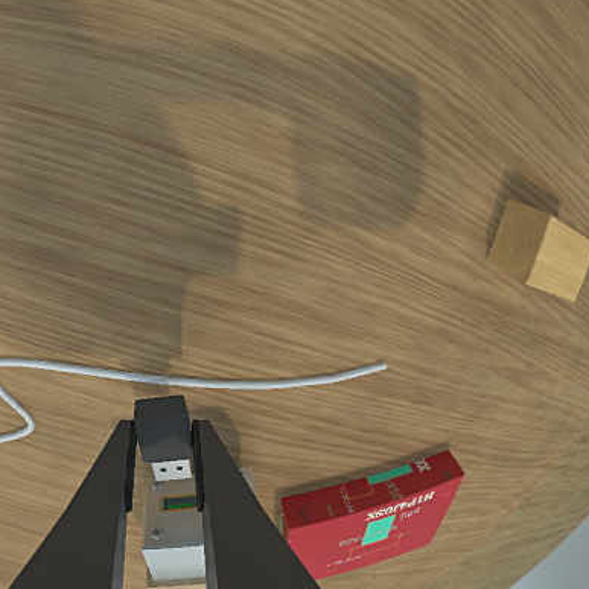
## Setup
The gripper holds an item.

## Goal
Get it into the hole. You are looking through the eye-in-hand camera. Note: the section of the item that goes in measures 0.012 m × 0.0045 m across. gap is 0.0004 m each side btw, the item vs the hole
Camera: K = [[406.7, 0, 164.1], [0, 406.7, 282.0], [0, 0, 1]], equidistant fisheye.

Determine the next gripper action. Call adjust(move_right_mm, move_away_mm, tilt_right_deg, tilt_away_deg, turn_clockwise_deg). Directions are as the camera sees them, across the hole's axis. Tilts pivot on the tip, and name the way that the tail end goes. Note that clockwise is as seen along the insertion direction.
adjust(0.0, 0.2, 0, 0, 0)

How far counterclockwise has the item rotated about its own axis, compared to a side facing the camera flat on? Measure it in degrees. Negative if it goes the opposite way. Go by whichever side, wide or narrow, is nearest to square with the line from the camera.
-8
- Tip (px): [173, 474]
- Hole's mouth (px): [179, 502]
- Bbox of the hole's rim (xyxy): [162, 495, 197, 510]
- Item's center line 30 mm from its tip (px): [159, 409]
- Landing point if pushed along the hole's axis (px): [179, 503]
